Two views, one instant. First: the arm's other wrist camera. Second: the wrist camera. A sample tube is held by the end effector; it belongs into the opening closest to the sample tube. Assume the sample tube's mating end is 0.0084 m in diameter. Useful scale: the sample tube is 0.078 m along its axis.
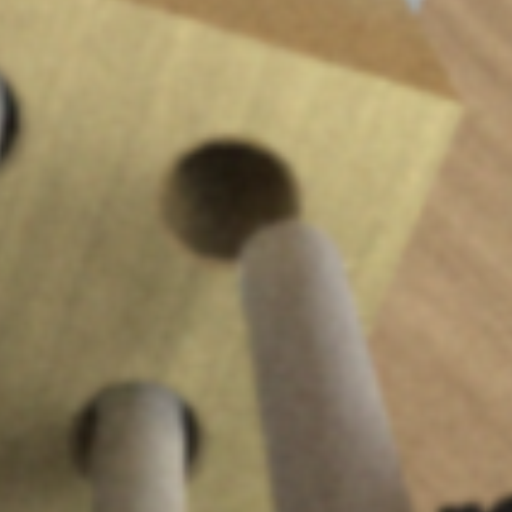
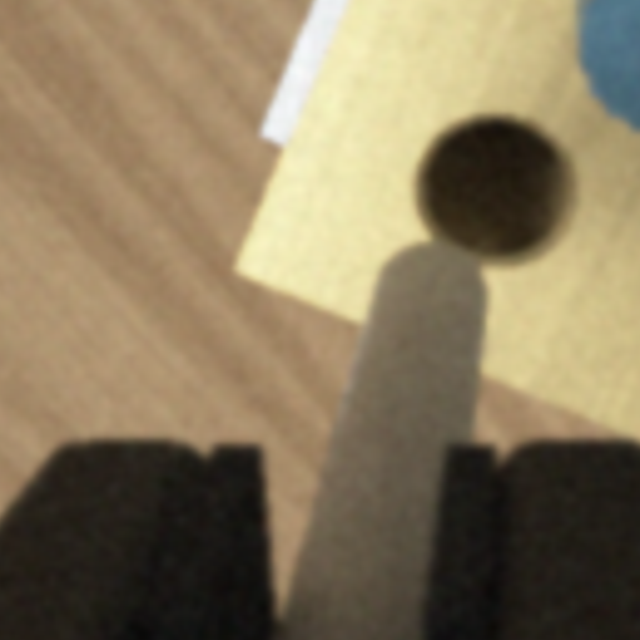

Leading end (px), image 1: x=288, y=263
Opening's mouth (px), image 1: x=227, y=204
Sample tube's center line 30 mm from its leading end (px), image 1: x=330, y=457
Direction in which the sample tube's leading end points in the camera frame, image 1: [0.02, -0.40, 0.92]
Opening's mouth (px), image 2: x=496, y=192
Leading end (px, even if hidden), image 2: x=432, y=291
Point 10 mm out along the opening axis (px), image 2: x=493, y=235
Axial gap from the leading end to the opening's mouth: 18.1 mm
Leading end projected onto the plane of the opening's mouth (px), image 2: x=444, y=208
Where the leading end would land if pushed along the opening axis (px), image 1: x=273, y=185
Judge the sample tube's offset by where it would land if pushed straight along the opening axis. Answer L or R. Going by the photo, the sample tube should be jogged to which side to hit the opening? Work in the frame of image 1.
L
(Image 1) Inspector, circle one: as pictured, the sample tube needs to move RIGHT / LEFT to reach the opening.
Left
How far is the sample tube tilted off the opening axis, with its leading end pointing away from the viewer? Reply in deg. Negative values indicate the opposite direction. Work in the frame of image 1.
-1.9
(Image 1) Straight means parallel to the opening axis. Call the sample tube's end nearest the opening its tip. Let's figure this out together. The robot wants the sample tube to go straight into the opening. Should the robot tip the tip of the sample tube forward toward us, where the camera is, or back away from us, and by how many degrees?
Back away from us, 1.9 degrees.
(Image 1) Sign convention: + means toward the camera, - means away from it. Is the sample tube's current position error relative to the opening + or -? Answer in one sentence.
The error is +.
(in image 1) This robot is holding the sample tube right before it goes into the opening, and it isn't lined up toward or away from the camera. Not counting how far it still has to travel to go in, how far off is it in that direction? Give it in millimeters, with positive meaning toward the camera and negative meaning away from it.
+1.2 mm
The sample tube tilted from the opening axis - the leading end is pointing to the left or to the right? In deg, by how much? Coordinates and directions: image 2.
Right, 0.9°
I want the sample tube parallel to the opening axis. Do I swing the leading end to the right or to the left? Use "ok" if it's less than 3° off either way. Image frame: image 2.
ok
